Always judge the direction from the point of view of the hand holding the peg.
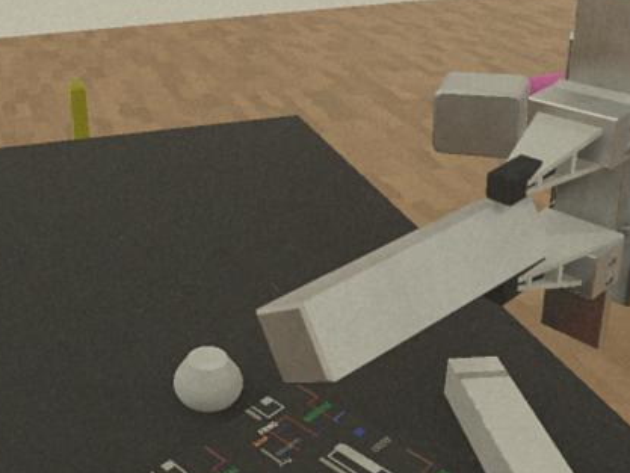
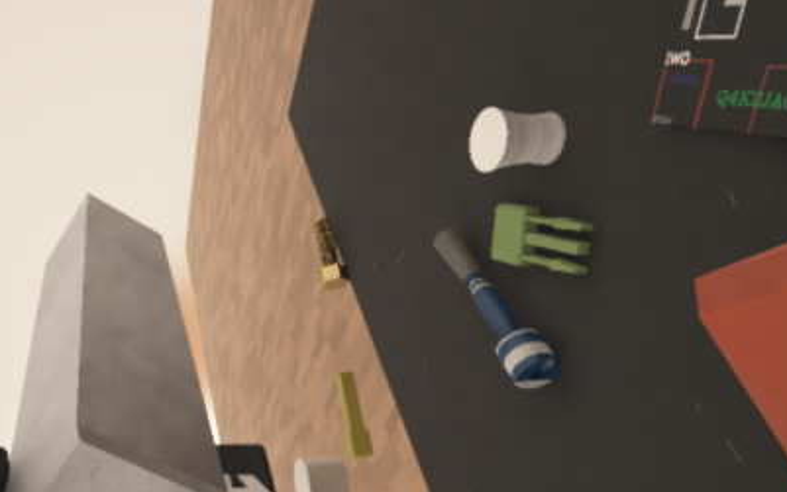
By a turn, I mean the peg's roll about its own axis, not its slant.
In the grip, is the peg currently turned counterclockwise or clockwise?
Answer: Clockwise
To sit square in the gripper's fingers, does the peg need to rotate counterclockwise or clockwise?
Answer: Counterclockwise
